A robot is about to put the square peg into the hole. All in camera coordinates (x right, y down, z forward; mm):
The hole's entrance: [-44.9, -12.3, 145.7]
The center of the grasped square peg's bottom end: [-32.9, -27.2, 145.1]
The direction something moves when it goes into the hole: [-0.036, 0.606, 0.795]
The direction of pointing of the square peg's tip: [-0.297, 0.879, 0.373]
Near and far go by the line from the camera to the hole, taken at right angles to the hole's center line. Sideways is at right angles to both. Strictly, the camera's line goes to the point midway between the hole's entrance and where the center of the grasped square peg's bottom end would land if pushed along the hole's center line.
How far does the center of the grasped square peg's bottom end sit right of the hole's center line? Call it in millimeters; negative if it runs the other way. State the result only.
14.8
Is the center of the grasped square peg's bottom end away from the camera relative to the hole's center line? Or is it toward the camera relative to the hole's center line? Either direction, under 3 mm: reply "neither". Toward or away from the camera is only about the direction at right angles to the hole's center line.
Away
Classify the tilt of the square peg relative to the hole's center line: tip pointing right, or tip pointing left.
Left
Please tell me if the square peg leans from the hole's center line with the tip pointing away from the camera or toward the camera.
Toward
